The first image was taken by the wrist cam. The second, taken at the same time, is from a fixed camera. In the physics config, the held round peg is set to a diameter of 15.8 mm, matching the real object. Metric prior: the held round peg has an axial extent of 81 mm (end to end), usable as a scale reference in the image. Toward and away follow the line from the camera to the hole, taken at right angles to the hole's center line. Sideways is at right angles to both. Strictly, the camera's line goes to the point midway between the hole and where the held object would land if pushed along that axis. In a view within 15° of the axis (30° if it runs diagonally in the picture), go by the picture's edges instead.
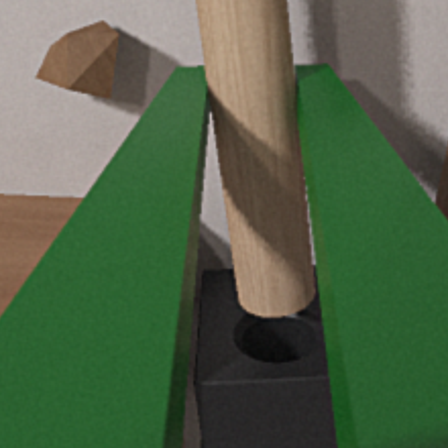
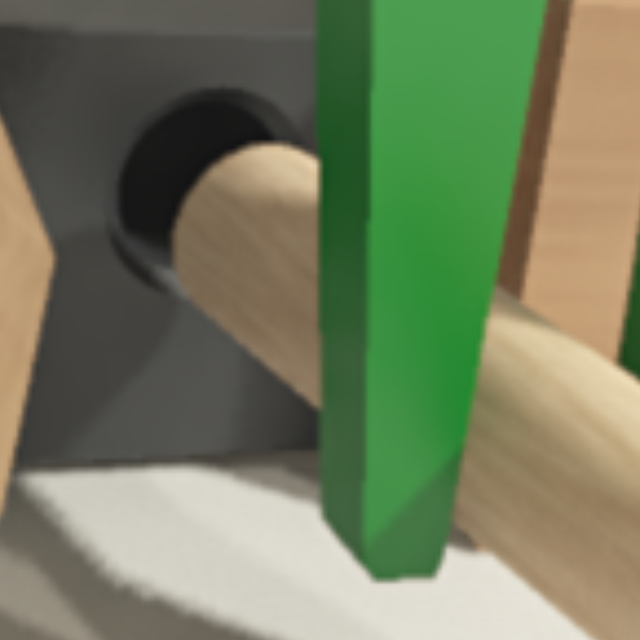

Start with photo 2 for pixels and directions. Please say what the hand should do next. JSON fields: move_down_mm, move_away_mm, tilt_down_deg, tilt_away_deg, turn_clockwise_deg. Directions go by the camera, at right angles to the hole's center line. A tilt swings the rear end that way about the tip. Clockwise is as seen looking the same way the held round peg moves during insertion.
{"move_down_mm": 0.1, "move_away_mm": 0.1, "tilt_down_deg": 2, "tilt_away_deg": -3, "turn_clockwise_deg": 0}
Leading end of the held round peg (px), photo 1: [276, 293]
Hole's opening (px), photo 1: [278, 332]
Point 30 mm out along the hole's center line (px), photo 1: [272, 213]
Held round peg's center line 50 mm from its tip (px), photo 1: [249, 65]
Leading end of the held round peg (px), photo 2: [257, 234]
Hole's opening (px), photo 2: [208, 193]
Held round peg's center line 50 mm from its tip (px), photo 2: [584, 483]
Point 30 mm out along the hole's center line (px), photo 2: [356, 319]
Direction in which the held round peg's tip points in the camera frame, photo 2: [-0.46, -0.26, 0.85]
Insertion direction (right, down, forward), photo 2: [-0.41, -0.26, 0.88]
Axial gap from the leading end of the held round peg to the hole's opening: 1.1 cm
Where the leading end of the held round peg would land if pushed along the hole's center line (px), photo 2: [208, 192]
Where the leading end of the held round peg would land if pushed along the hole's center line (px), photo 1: [279, 333]
